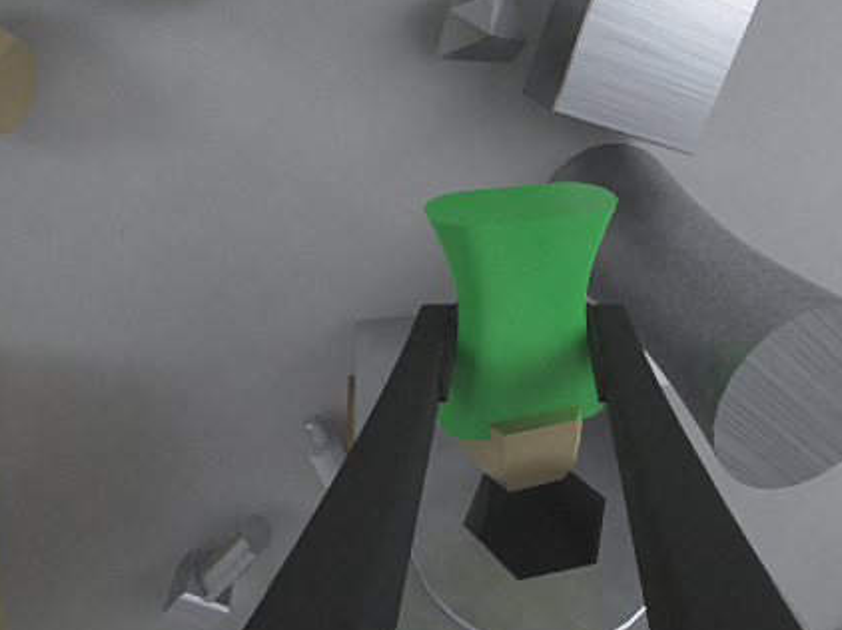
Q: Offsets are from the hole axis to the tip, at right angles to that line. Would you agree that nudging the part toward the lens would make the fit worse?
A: No
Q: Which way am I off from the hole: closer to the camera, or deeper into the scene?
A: Deeper into the scene.
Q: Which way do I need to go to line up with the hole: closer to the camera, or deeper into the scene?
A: Closer to the camera.
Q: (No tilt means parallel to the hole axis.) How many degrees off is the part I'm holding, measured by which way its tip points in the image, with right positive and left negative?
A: 5°
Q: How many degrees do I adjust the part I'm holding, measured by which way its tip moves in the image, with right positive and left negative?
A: -5°
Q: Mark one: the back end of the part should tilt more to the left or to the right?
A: right
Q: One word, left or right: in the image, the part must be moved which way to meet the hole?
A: right
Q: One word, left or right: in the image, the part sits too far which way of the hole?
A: left
